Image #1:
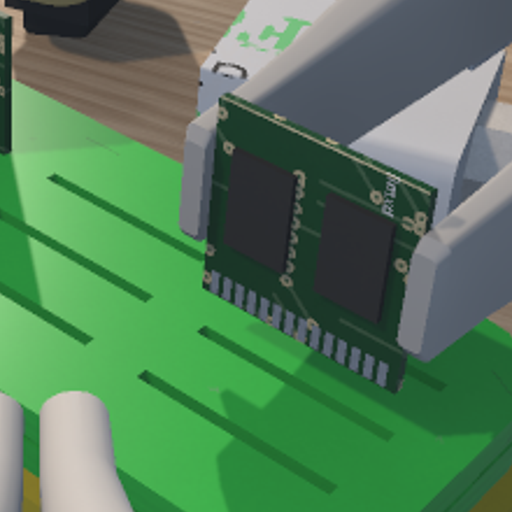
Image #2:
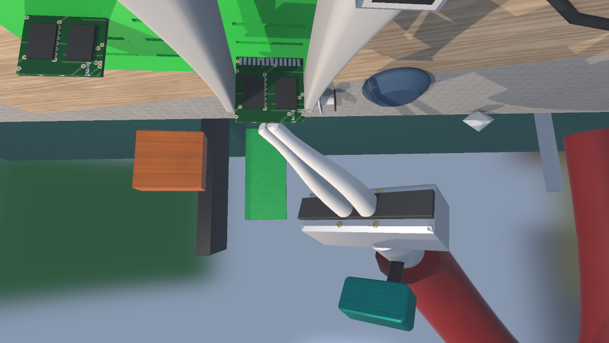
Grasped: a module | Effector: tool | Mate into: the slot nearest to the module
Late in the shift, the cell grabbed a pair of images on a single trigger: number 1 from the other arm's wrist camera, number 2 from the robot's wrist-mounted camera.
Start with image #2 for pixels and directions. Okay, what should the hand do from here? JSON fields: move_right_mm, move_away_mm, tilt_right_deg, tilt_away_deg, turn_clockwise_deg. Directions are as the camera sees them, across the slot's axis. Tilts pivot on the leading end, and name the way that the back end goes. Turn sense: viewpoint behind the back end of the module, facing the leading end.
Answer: {"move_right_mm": 0.0, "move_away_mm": 0.0, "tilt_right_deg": 0, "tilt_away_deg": 0, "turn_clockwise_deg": 0}
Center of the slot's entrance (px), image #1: [292, 381]
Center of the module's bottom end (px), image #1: [298, 337]
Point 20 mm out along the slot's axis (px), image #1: [308, 260]
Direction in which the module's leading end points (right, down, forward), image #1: [-0.01, 0.84, 0.55]
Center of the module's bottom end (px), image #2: [269, 58]
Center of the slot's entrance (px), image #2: [269, 43]
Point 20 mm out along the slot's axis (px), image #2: [269, 84]
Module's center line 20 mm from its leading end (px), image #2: [270, 99]
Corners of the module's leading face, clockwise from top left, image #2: [236, 56], [303, 58], [302, 60], [236, 58]
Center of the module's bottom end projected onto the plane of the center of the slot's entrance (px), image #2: [269, 43]
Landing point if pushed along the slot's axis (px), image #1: [292, 381]

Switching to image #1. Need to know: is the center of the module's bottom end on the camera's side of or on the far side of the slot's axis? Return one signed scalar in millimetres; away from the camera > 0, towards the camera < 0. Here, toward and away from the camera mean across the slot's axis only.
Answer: 0.0

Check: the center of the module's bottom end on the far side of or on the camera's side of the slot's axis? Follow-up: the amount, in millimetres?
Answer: 0.0 mm
